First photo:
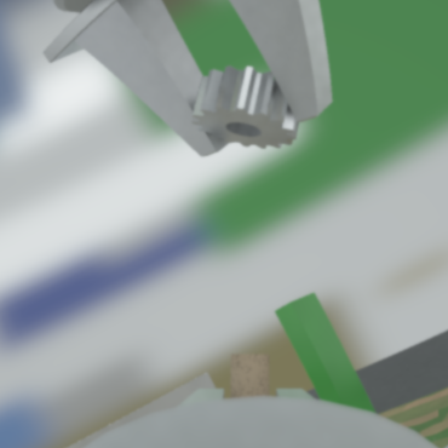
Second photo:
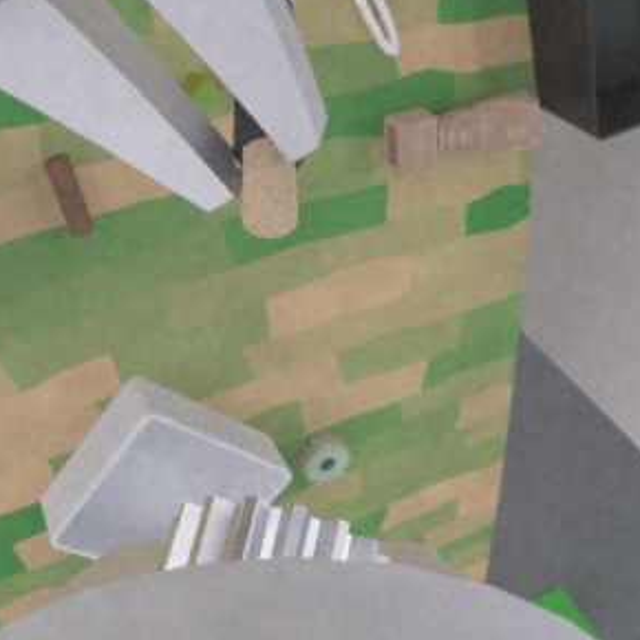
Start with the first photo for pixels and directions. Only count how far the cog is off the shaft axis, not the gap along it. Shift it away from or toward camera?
Away
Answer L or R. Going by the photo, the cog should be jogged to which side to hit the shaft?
R
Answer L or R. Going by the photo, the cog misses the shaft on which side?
L
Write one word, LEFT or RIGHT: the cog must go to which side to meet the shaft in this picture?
RIGHT
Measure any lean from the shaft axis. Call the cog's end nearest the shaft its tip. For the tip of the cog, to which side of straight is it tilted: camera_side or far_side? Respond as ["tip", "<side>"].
["tip", "far_side"]
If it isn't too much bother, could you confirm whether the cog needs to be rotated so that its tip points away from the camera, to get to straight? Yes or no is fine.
No
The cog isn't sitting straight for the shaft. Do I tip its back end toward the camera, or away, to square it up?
Away
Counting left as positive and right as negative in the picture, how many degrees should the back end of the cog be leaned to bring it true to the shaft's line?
11°
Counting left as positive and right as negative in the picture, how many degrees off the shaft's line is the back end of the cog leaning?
-11°
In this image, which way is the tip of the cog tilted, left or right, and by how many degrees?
Left, 11 degrees
